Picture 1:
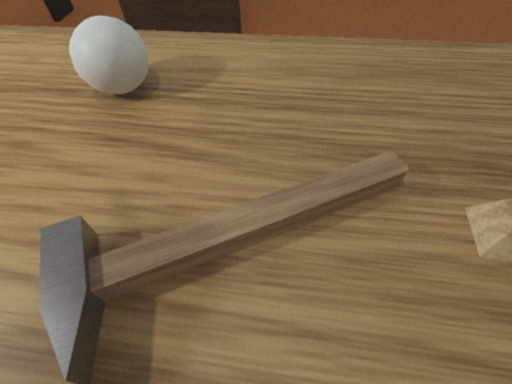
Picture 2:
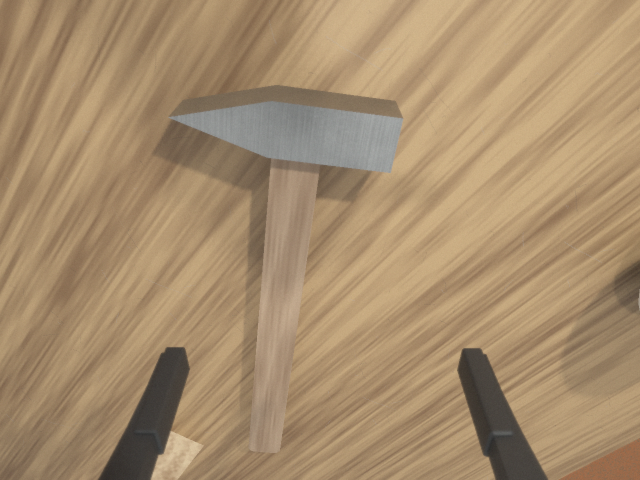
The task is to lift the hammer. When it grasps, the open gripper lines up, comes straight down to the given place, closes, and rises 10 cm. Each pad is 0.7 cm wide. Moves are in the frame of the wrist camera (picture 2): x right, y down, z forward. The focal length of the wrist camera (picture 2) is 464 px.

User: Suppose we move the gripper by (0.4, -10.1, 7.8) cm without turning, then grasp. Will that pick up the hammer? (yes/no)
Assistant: no
